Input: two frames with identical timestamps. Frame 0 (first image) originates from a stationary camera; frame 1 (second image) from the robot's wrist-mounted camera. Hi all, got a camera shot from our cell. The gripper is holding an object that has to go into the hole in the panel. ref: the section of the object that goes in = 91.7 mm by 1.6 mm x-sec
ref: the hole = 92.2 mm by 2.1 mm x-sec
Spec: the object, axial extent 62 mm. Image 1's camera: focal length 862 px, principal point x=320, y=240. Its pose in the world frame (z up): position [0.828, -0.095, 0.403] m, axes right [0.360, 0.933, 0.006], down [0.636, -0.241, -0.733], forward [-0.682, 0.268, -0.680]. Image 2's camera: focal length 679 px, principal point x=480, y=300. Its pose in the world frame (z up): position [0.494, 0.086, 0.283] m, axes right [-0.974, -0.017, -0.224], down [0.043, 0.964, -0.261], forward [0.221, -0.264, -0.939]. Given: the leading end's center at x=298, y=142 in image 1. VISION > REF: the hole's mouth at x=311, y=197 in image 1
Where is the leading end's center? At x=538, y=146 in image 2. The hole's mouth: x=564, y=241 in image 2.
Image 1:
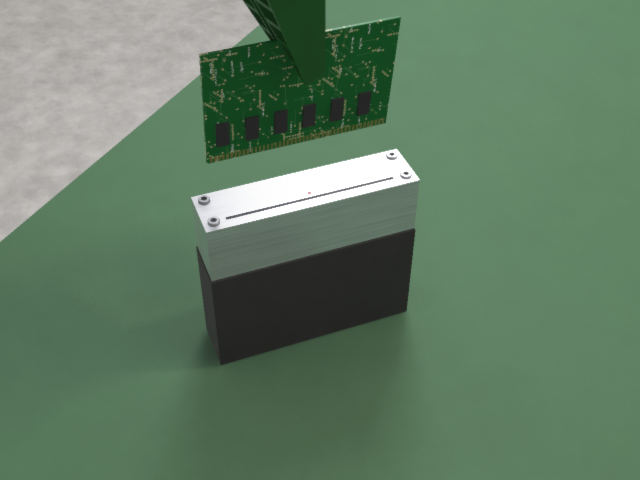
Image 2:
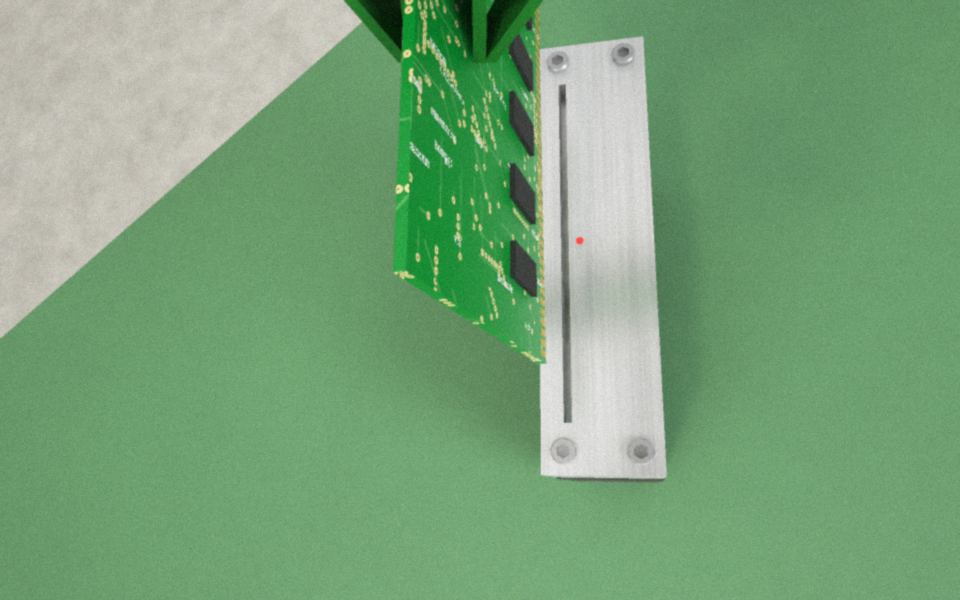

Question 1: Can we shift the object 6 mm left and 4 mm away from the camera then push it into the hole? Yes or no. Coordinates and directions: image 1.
No. That move goes the wrong way. Tilt the object's top 2.6 degrees left and 6.1 degrees away from the camera, pivoting on its leading end. Move the object 6 mm right and 4 mm away from the camera. Then push it straight in.
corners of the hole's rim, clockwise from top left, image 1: x=228, y=216, x=389, y=177, x=391, y=179, x=229, y=219
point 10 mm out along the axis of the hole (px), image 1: x=311, y=182
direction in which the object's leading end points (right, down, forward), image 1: [-0.05, 0.66, 0.75]
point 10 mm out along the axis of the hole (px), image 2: x=560, y=227
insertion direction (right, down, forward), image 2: [0.22, 0.26, 0.94]
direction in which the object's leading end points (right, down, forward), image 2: [0.34, 0.25, 0.91]
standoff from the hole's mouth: 38 mm
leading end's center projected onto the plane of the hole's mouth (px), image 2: x=559, y=215
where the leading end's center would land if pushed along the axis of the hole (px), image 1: x=299, y=202

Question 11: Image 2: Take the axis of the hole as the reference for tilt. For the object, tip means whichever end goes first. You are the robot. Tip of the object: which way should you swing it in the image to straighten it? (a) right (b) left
b
